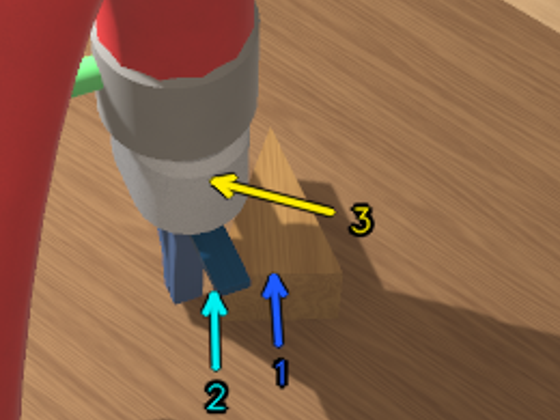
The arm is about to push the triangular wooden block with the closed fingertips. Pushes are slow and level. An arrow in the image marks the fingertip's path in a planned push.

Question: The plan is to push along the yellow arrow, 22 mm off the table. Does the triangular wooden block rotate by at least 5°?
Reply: Yes
